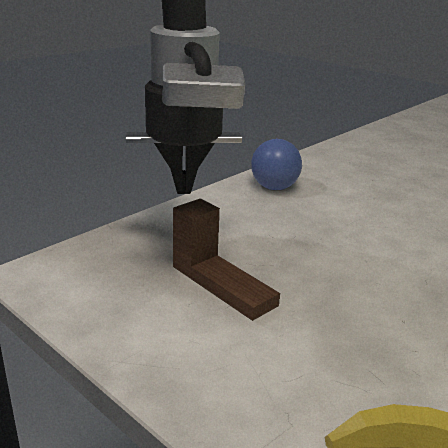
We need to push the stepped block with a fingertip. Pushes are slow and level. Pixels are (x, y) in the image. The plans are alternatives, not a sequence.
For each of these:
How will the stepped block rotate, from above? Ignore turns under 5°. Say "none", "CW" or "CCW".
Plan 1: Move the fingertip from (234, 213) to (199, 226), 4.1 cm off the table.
CCW
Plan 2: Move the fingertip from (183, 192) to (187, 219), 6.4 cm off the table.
CCW
